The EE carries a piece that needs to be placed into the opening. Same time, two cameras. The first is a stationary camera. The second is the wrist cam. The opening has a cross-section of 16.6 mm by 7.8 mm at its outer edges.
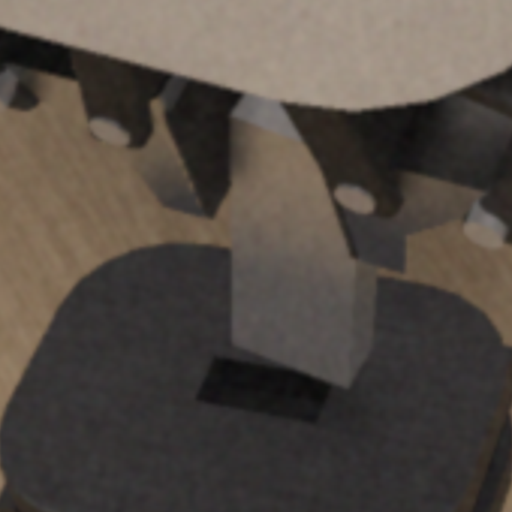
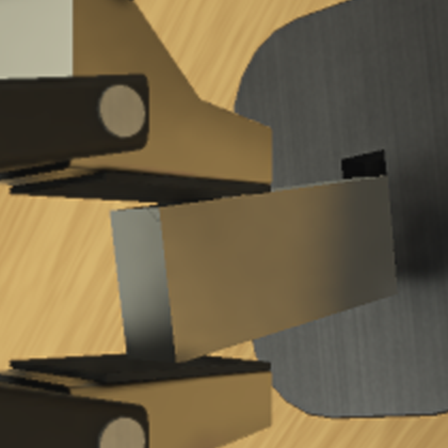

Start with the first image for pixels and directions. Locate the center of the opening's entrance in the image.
[265, 389]
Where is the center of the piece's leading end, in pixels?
[302, 345]
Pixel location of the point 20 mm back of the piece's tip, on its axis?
[305, 247]
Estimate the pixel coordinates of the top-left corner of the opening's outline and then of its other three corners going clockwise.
[214, 355], [335, 378], [316, 423], [193, 400]
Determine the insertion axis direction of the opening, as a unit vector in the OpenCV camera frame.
[-0.04, 0.61, 0.79]
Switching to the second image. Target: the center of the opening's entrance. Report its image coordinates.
[367, 210]
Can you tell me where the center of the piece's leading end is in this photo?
[369, 236]
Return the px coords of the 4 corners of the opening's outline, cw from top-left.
[340, 159], [384, 149], [395, 263], [351, 270]
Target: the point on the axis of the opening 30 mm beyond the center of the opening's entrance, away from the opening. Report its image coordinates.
[227, 197]
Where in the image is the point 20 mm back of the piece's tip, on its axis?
[280, 255]
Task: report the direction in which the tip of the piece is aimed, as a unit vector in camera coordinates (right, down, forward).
[0.60, -0.15, 0.78]
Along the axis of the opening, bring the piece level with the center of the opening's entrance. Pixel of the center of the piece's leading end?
[392, 237]
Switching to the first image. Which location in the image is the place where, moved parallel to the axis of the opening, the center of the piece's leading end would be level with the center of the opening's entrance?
[307, 373]
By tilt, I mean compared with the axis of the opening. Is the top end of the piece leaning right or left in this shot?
Right.
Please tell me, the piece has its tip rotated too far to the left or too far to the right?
Too far to the left.
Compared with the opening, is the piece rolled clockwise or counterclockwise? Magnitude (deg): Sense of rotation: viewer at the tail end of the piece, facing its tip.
7 deg clockwise
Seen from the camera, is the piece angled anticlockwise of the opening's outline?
No
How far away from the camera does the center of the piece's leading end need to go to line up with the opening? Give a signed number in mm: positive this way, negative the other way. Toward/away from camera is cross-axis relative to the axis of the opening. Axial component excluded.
-1
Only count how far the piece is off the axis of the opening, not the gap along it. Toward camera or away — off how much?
1 mm away from the camera.
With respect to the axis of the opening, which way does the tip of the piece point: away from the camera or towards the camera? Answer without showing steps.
Away
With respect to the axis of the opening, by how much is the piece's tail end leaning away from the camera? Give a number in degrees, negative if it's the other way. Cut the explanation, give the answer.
-4
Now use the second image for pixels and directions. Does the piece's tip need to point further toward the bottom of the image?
Yes
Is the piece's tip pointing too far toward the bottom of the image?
No
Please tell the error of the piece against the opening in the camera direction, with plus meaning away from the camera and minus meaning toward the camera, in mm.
-5 mm
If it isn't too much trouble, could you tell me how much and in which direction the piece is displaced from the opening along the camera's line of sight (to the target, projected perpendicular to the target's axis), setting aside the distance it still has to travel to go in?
5 mm toward the camera
